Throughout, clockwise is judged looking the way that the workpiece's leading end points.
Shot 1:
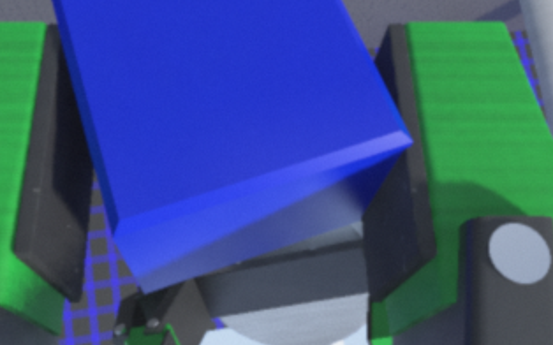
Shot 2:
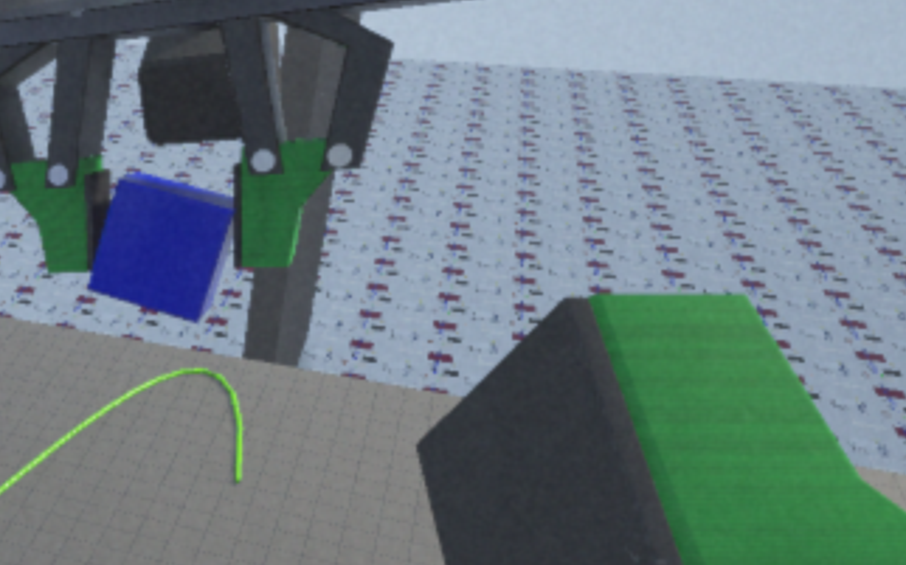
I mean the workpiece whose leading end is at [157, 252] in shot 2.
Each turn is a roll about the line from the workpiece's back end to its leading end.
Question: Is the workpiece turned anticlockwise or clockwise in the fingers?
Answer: anticlockwise
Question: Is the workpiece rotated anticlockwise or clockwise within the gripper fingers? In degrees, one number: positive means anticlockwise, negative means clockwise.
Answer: 18
